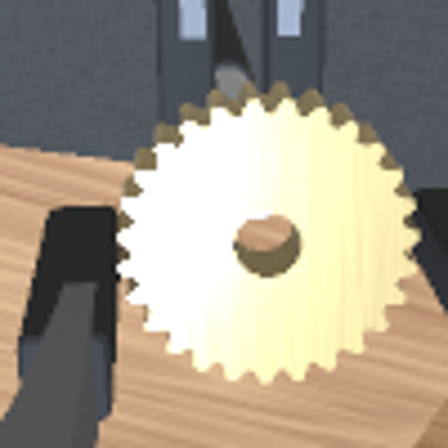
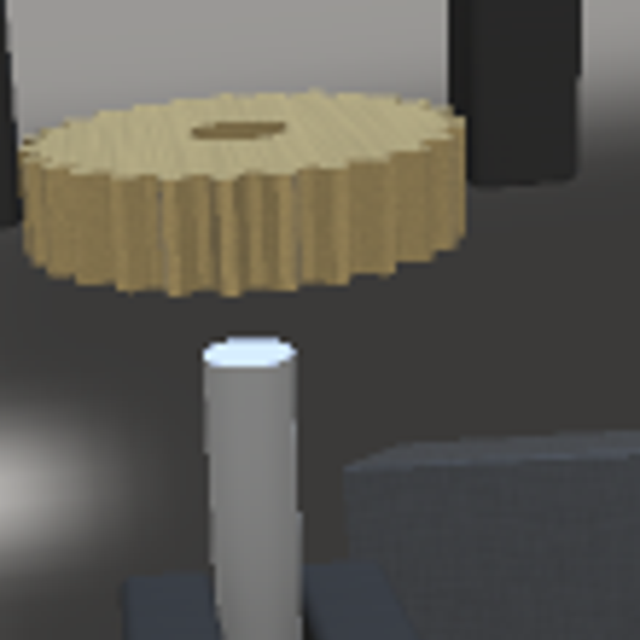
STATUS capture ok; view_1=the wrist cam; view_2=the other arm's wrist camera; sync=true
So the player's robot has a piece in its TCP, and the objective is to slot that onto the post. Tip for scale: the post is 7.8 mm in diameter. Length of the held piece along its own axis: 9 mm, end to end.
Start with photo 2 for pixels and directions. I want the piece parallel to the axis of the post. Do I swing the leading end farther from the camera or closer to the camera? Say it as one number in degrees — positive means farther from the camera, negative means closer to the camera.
0
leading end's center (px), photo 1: (261,219)
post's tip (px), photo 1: (254,192)
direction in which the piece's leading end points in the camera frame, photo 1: [0.01, -0.21, 0.98]
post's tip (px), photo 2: (247,353)
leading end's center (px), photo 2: (242,233)
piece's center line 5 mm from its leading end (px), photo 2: (240,174)
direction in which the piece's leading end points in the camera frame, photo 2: [0.08, 0.94, 0.34]
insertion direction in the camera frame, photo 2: [0.08, 0.94, 0.34]
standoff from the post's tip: 10.6 mm
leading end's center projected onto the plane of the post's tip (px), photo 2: (247,353)
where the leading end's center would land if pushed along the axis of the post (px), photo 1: (254,192)
